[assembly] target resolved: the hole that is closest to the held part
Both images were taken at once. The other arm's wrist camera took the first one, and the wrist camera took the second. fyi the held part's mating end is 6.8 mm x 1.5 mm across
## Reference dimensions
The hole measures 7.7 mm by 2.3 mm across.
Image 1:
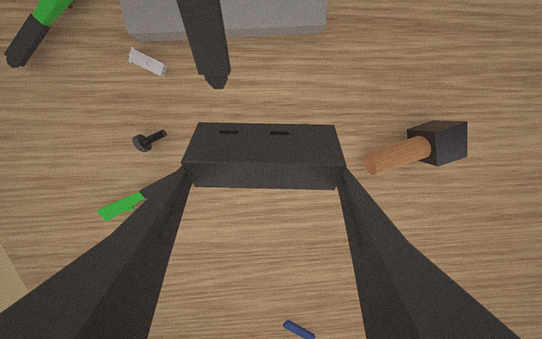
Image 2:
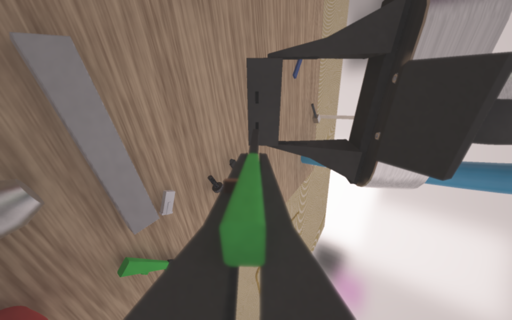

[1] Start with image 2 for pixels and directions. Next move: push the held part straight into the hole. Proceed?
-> Yes. It's lined up and straight, so slide it straight in.
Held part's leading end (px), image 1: x=218, y=88
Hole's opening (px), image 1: x=228, y=132
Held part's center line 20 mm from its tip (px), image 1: x=200, y=5
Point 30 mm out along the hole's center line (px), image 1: x=208, y=44
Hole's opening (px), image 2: x=257, y=127
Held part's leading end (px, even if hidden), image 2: x=256, y=134
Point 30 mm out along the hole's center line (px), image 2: x=255, y=140
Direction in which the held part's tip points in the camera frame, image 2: [0.03, -0.43, 0.90]
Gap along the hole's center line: 17.7 mm
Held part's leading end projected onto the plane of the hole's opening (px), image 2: x=257, y=127
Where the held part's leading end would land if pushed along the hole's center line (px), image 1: x=228, y=132
